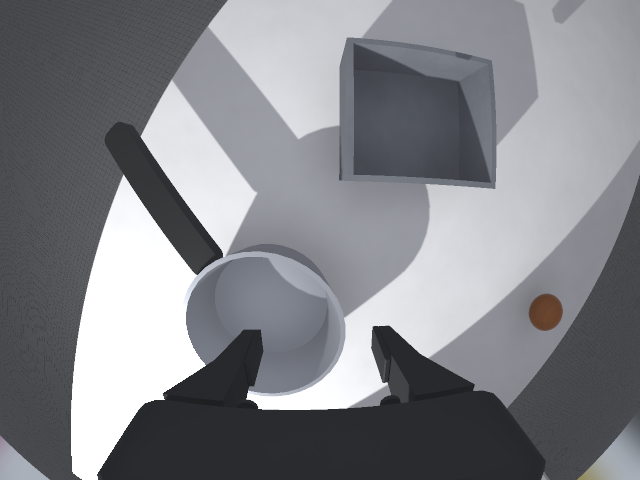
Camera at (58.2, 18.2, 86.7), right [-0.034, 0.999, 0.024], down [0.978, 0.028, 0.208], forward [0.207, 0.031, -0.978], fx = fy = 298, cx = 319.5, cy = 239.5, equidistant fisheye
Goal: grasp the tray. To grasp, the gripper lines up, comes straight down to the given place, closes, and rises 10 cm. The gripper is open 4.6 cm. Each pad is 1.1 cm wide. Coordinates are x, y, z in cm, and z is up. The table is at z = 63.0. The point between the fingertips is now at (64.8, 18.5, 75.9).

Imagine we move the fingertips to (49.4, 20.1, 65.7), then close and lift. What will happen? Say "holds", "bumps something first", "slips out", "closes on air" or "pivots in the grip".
bumps something first

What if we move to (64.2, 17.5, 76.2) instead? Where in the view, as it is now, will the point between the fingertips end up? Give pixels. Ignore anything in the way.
(292, 331)

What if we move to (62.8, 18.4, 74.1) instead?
(314, 281)
